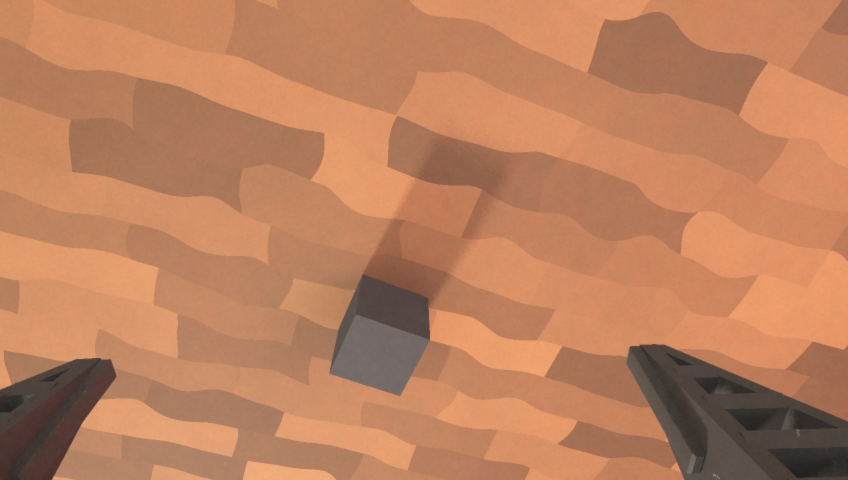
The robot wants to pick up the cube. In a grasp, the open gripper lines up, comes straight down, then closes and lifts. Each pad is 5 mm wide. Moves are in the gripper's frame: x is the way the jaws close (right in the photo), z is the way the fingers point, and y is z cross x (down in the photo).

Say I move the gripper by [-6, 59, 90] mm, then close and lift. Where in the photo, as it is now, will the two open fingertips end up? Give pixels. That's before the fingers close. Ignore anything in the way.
[252, 337] and [510, 331]

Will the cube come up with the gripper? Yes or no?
Yes

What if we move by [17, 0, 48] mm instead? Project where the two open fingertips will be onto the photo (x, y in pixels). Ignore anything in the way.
[260, 255] and [626, 247]
